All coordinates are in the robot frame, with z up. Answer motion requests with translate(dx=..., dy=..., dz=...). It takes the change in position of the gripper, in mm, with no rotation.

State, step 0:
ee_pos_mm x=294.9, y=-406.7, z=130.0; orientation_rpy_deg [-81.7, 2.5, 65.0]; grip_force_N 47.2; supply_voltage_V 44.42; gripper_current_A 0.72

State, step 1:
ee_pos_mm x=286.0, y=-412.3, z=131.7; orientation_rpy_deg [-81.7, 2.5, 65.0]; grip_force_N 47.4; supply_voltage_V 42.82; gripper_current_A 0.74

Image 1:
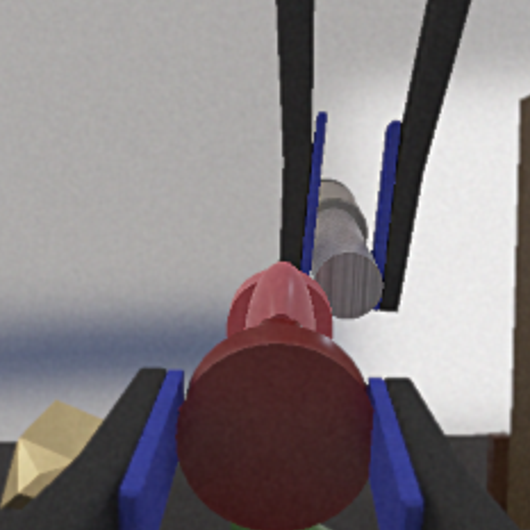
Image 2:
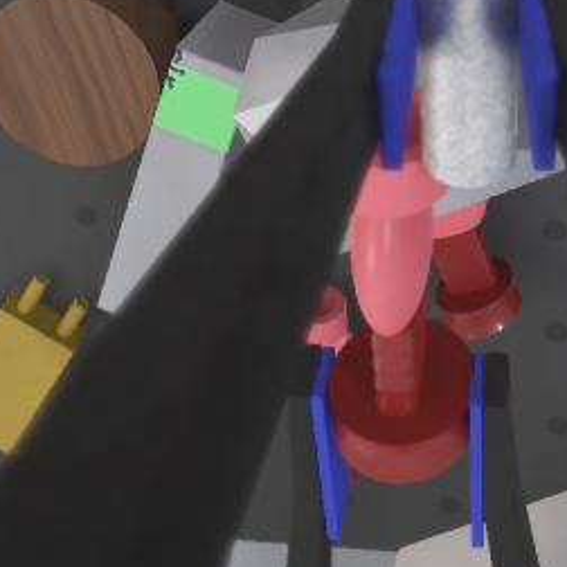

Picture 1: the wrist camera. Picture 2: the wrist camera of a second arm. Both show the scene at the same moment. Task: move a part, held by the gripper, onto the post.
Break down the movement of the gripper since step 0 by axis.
x=-8.9, y=-5.6, z=1.7
